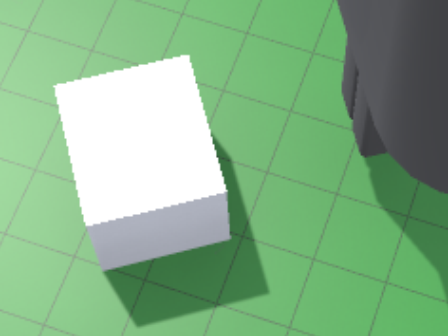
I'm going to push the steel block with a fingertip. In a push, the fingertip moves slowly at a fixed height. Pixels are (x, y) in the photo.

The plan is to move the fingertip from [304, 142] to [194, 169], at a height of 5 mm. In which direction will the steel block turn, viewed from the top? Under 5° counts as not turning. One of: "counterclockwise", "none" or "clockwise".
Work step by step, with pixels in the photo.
In the photo, it goes mostly left.
The center of mass is at [144, 164]. Projected to the push's height, it's at [147, 179].
The push's line passes through the center of mass.
Pushing left, through the center of mass, slides it with almost no turn.
Answer: none
